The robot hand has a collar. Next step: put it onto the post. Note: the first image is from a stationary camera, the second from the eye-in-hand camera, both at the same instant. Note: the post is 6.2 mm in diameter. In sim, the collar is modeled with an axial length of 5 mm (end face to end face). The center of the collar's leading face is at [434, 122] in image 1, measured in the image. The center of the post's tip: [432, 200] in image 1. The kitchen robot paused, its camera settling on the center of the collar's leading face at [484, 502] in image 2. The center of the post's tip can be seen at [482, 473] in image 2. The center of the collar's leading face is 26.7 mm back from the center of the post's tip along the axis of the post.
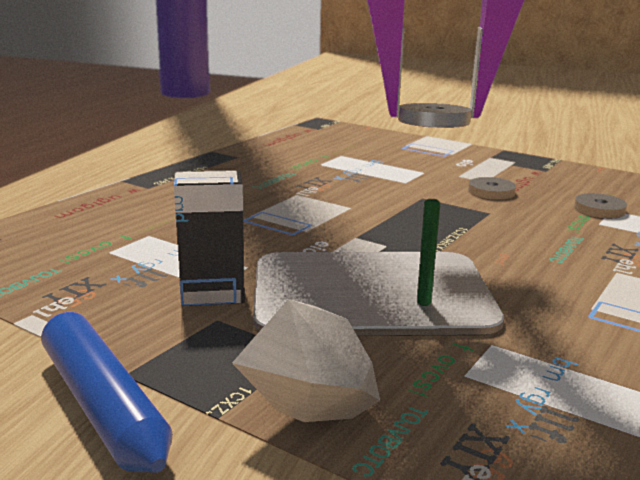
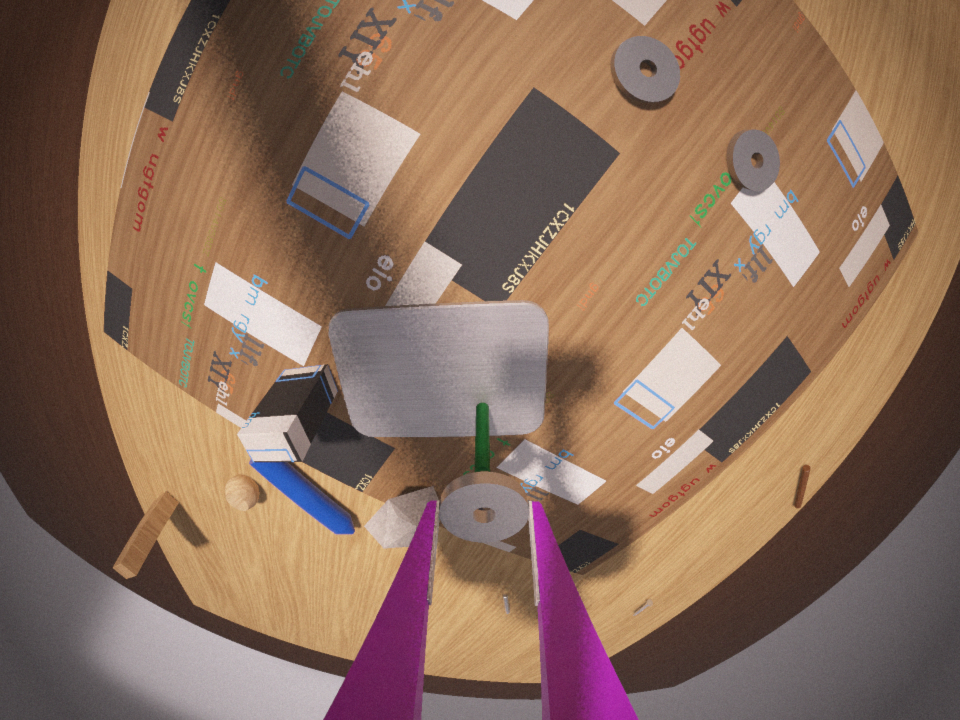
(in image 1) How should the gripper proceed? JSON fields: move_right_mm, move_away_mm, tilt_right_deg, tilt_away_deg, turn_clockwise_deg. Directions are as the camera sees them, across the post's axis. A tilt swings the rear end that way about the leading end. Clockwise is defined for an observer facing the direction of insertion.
{"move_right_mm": 1.9, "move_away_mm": -14.2, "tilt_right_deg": 0, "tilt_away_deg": -5, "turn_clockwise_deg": 0}
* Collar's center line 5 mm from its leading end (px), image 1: [435, 108]
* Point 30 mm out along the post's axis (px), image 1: [439, 122]
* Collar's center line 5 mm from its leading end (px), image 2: [484, 514]
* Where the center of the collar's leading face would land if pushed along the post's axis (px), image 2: [484, 446]
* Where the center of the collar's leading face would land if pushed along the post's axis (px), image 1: [428, 188]
